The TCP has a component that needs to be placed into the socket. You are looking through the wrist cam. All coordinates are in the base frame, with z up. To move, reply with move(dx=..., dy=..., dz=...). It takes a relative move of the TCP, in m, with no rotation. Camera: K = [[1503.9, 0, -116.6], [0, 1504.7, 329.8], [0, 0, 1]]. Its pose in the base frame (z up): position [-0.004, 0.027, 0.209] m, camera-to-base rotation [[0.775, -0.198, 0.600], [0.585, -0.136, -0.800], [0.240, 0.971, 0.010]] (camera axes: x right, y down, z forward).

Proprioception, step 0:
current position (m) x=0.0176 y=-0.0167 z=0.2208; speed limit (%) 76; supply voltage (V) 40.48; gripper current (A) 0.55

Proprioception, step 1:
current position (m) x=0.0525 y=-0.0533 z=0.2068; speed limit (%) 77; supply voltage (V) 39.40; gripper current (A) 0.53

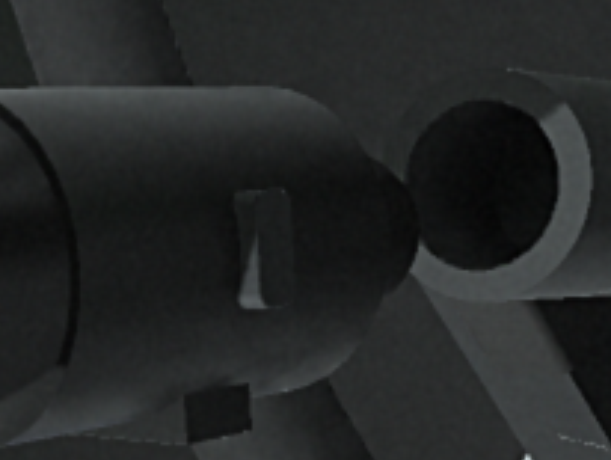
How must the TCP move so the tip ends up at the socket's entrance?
move(dx=0.0051, dy=0.0084, dz=-0.0014)

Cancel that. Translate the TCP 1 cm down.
move(dx=0.0000, dy=0.0000, dz=-0.0100)

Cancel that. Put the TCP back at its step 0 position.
move(dx=-0.0349, dy=0.0366, dz=0.0140)
